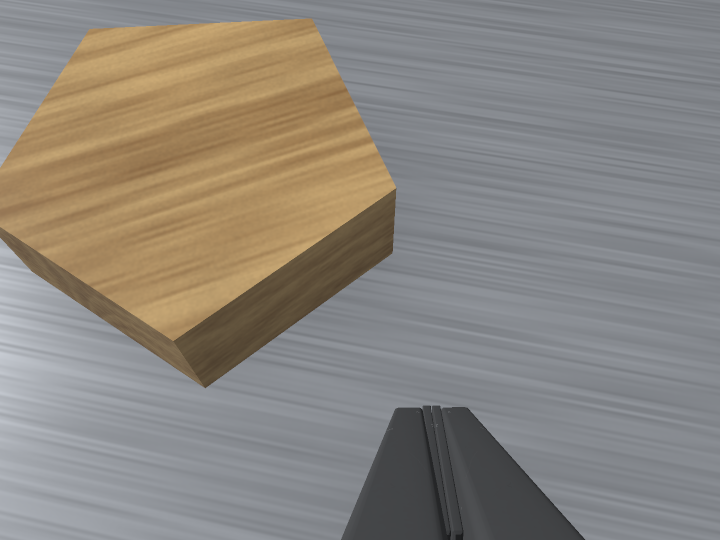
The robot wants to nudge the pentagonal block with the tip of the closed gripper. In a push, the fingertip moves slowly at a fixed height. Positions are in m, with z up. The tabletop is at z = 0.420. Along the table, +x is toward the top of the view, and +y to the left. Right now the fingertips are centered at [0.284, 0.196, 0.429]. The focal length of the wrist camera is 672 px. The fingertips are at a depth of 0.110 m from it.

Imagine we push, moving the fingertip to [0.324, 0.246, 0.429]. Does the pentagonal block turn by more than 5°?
Yes.

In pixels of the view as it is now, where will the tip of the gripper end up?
[162, 240]

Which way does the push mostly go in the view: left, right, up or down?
left
